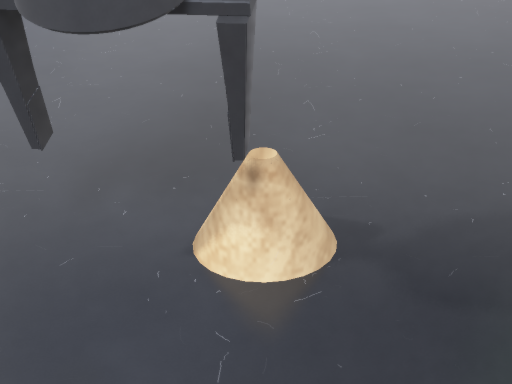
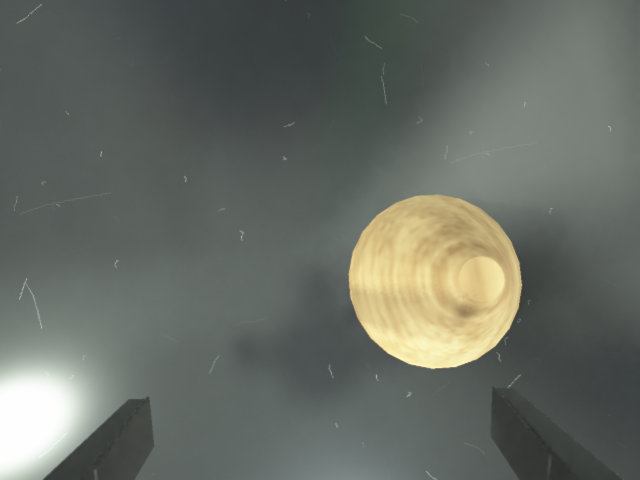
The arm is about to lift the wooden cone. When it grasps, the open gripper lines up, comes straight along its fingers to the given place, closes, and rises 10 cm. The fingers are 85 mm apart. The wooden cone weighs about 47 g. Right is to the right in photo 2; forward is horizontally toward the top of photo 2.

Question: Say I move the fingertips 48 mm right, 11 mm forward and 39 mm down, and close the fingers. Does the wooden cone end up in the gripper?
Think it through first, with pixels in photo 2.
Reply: Open fingertips: [337, 349] and [581, 342]
Their height above the table: 25 mm
Way in: clear.
The fingers overlap it by 4 mm from their tips.
They meet a corner or a slope.
That's too steep for friction to hold.
Answer: No.
